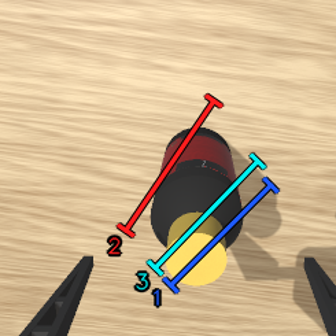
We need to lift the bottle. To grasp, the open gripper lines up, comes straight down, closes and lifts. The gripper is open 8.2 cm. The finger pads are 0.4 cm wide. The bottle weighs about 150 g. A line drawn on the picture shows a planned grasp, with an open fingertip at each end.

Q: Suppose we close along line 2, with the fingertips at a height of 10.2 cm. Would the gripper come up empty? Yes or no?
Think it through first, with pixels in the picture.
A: Open fingertips: (125, 230) and (213, 101)
Way in: clear.
Between the pads: nothing. They close 0.9 cm to the side of it.
Answer: Yes
